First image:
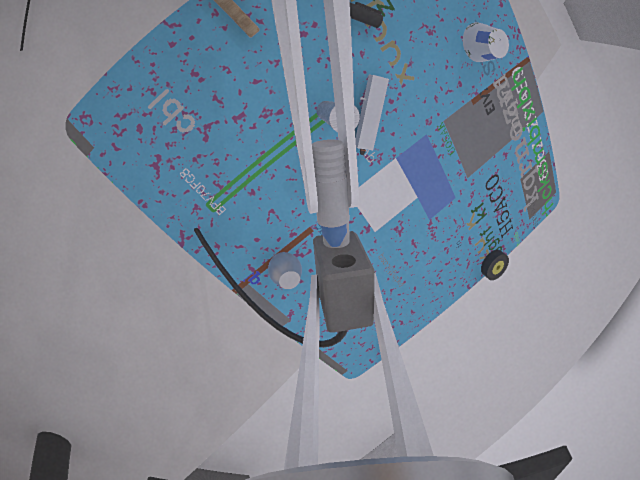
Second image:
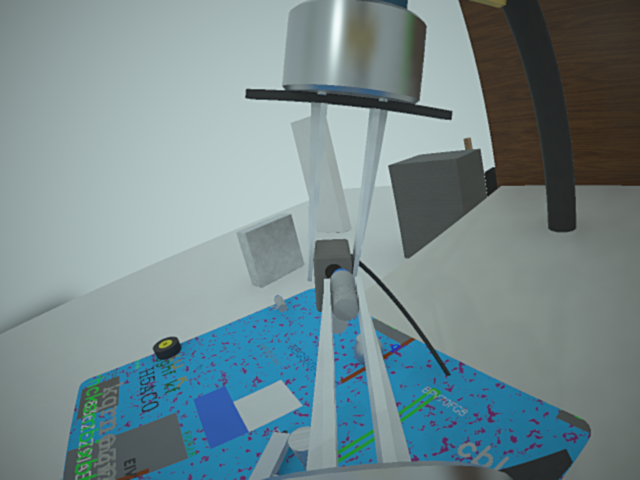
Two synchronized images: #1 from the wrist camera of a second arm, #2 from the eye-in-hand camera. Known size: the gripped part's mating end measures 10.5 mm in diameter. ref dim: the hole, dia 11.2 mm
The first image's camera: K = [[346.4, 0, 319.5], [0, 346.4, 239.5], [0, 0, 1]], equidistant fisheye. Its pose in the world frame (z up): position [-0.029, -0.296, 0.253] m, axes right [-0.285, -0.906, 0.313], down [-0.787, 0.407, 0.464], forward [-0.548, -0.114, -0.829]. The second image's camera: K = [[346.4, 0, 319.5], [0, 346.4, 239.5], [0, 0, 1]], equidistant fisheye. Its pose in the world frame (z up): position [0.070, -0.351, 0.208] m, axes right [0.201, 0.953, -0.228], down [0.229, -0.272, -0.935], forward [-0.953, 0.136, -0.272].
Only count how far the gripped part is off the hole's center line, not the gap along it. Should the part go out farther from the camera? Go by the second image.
Yes

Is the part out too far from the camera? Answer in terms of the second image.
No

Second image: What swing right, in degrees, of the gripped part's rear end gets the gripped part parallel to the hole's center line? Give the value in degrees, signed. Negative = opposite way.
-1

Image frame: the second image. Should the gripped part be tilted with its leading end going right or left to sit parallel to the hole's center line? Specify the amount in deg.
Right, 1°

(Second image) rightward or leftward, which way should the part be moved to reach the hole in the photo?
leftward

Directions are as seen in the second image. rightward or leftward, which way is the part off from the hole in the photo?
rightward

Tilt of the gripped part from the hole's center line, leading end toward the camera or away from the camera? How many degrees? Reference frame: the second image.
0°

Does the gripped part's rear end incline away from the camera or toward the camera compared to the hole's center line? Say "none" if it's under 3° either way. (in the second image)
none

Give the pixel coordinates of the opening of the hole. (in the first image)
(343, 260)

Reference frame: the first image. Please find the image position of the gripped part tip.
(335, 244)

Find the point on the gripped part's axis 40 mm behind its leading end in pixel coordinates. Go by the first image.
(327, 153)

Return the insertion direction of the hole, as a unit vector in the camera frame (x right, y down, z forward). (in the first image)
[0.08, 0.87, 0.49]

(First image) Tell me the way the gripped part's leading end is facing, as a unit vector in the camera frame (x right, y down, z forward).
[0.09, 0.86, 0.50]

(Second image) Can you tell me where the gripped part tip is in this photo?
(340, 273)

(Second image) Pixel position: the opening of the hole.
(333, 272)

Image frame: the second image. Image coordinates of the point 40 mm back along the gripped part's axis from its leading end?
(345, 305)

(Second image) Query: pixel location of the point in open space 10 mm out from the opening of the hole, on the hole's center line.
(334, 278)

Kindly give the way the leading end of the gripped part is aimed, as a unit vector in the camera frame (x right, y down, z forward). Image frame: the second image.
[0.00, -0.30, 0.95]

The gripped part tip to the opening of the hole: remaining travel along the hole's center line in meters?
0.0119 m

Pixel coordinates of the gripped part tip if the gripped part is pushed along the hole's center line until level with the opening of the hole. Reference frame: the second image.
(340, 265)

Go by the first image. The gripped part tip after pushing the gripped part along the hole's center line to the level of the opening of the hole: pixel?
(336, 267)

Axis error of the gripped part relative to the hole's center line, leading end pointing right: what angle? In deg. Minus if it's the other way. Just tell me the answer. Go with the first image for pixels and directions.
1
